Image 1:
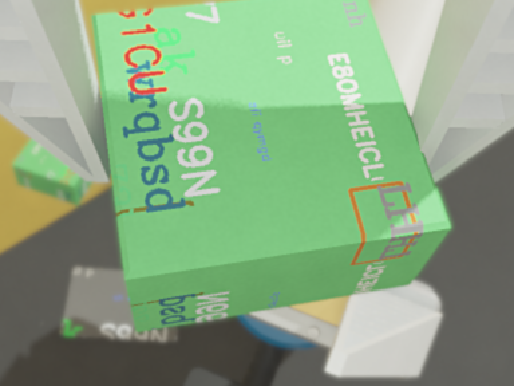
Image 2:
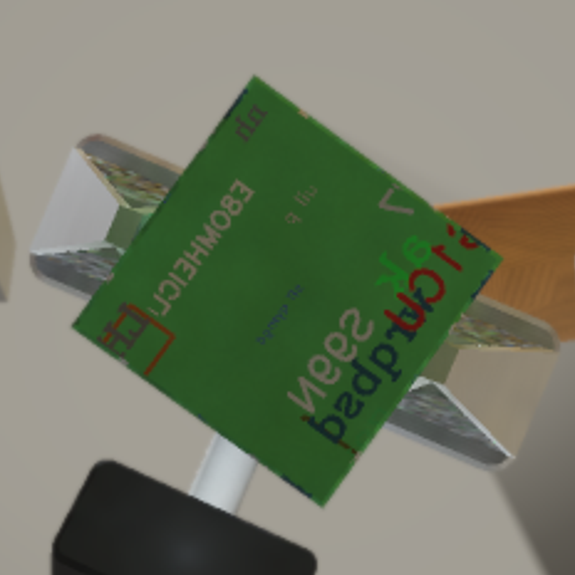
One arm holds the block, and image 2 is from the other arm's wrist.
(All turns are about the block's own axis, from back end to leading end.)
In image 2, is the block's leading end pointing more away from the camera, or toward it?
toward
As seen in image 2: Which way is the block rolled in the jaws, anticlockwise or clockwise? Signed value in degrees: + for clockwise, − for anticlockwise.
13
